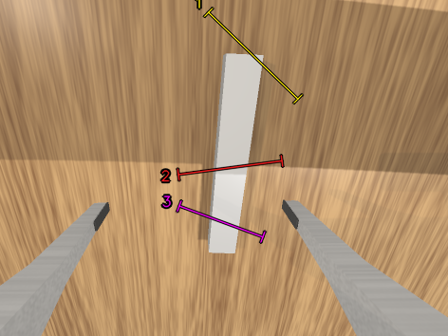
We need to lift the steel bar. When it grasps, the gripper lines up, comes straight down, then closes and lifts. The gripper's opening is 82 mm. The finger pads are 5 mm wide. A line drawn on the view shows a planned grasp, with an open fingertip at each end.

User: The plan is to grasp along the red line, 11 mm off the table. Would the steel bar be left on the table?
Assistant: No.
